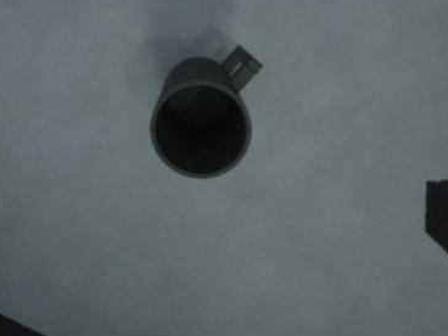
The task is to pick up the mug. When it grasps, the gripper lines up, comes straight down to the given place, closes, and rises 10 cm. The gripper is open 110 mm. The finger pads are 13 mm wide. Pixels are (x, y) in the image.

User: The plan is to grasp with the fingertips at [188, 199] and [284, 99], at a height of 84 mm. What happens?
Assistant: It slips out as the fingers close.
